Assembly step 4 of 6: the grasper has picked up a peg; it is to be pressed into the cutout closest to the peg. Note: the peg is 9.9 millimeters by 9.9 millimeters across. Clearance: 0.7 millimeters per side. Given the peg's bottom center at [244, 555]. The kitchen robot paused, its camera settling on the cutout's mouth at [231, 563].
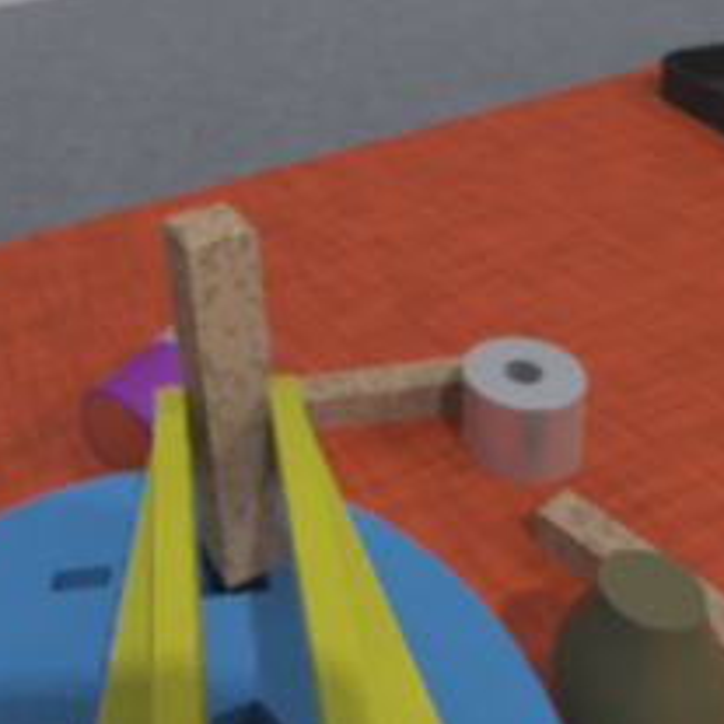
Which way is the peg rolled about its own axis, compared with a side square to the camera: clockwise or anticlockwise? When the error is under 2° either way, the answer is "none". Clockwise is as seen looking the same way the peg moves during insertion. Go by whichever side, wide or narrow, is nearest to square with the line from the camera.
Anticlockwise
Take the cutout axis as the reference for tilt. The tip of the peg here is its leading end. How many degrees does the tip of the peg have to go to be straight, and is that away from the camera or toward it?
2.0°, away from the camera
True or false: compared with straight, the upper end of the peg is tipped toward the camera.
False
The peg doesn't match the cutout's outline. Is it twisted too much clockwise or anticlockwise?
anticlockwise
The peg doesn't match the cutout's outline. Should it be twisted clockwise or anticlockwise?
clockwise
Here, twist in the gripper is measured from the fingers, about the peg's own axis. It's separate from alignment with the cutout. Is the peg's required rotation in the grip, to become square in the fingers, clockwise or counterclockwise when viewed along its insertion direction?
Clockwise
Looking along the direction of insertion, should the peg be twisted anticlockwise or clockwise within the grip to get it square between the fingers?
clockwise
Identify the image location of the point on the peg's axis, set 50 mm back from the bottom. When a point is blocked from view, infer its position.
[212, 273]
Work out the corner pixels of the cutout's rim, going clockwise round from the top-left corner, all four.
[194, 538], [263, 532], [271, 591], [197, 598]
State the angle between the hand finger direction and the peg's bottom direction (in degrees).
98.8°
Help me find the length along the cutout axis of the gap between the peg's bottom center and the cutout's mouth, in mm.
1.2 mm
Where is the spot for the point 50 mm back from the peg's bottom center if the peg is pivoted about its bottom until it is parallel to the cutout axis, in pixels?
[213, 280]
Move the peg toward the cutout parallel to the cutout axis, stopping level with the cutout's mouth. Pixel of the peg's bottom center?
[244, 561]
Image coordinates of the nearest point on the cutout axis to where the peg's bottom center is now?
[230, 558]
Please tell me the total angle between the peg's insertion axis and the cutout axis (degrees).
2.0°
